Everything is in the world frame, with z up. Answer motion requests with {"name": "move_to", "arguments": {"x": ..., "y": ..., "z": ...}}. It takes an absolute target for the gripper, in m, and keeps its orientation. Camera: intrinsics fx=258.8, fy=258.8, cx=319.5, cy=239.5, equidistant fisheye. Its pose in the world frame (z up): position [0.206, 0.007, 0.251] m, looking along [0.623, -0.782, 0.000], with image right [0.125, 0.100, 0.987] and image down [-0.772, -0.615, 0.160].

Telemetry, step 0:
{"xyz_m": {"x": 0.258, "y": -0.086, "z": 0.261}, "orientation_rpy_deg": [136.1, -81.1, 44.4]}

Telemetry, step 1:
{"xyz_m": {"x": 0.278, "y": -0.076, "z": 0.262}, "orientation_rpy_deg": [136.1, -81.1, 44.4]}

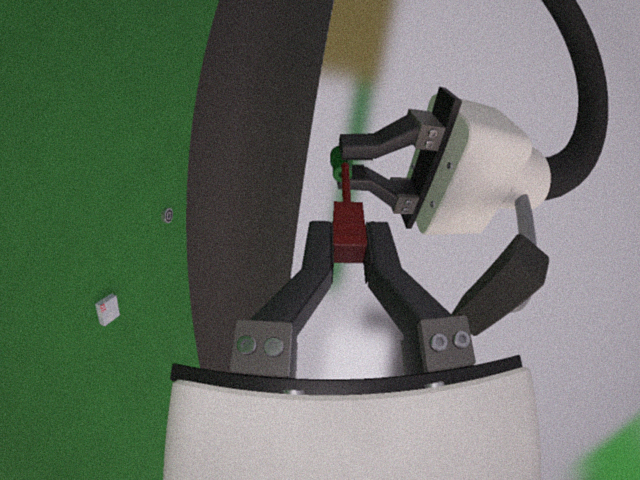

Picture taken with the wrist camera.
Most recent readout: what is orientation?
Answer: [136.1, -81.1, 44.4]
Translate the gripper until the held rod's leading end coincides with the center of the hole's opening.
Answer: {"name": "move_to", "arguments": {"x": 0.284, "y": -0.087, "z": 0.262}}
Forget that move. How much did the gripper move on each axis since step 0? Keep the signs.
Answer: {"x": 0.020, "y": 0.010, "z": 0.001}
